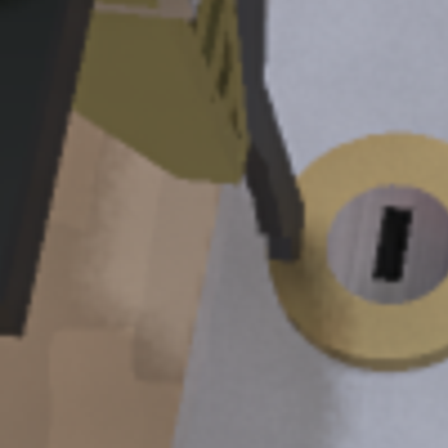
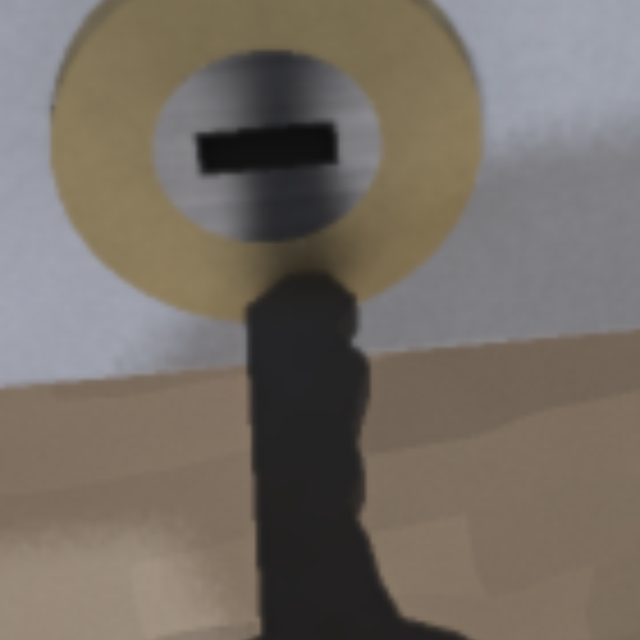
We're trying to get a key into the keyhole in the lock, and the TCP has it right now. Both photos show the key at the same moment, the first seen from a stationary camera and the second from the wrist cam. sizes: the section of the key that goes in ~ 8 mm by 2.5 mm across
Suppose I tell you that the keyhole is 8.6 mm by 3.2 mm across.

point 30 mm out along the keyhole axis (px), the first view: [355, 105]
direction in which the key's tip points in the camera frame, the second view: [-0.06, -0.48, 0.87]
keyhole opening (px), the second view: [267, 148]
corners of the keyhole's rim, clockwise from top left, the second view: [194, 132], [336, 119], [339, 163], [199, 176]
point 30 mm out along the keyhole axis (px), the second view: [289, 474]
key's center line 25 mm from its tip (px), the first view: [251, 134]
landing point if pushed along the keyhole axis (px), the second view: [307, 287]
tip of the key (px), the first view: [289, 248]
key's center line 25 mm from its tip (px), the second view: [332, 564]
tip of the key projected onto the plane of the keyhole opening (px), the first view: [290, 248]
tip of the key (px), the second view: [307, 288]
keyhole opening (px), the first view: [392, 244]
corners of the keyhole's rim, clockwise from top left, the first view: [384, 206], [413, 209], [401, 283], [371, 279]

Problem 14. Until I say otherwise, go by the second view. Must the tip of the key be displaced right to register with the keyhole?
no

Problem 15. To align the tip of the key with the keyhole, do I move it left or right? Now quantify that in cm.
left, 0.18 cm
